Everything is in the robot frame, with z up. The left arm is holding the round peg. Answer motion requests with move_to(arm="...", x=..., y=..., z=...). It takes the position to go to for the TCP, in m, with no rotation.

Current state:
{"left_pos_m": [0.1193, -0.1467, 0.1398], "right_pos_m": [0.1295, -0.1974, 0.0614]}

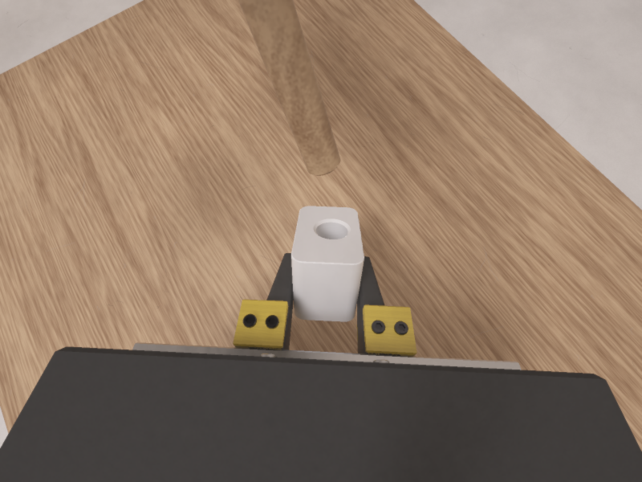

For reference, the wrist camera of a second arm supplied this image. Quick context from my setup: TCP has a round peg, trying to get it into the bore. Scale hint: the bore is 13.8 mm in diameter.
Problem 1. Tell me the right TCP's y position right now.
-0.1974 m
